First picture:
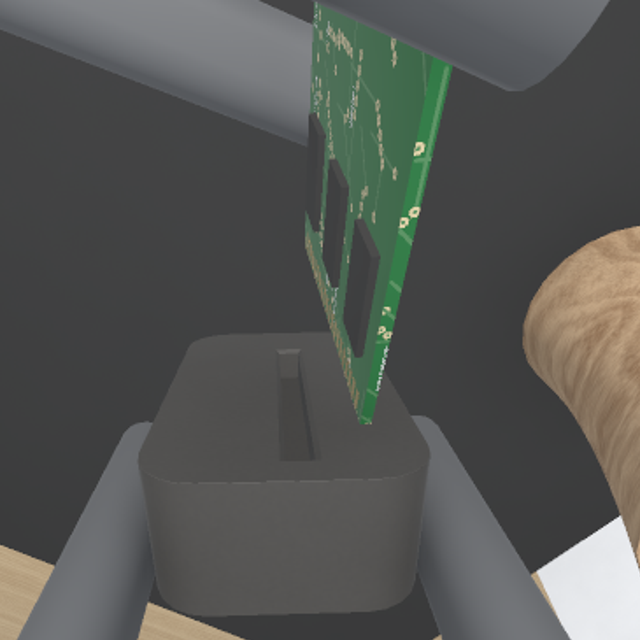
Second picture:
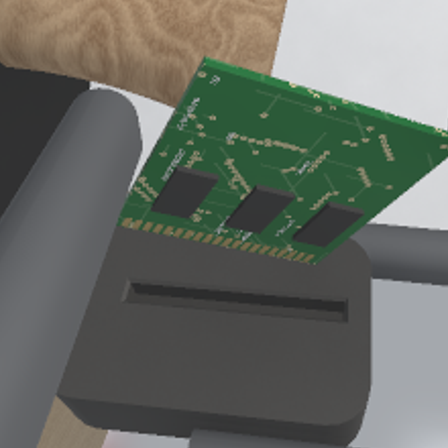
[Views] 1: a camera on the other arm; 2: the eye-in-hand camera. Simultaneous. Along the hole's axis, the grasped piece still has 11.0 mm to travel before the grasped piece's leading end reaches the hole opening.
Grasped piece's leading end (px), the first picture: (332, 321)
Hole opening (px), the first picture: (293, 391)
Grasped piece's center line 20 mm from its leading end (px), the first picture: (344, 205)
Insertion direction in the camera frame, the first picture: [0.02, 0.90, 0.43]
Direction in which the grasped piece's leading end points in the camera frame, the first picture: [0.00, 0.61, 0.79]
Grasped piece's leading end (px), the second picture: (220, 242)
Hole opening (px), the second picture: (234, 299)
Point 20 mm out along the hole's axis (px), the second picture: (225, 252)
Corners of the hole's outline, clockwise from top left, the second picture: (130, 281), (345, 300), (344, 319), (124, 299)
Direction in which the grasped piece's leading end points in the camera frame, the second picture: [-0.44, 0.59, 0.68]
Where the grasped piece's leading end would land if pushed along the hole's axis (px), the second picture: (225, 268)
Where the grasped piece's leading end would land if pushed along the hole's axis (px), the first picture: (331, 384)
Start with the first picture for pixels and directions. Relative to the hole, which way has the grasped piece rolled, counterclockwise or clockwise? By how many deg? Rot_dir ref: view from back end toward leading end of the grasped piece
7° counterclockwise
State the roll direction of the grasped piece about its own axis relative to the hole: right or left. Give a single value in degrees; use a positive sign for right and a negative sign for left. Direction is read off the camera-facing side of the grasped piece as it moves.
7
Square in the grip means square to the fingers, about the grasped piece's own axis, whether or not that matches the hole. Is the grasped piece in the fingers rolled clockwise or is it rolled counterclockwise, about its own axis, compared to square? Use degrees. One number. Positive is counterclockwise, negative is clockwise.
-1
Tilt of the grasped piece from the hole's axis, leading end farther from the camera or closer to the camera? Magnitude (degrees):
27° farther
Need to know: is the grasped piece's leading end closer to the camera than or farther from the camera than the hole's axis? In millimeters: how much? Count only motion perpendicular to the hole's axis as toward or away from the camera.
3 mm farther
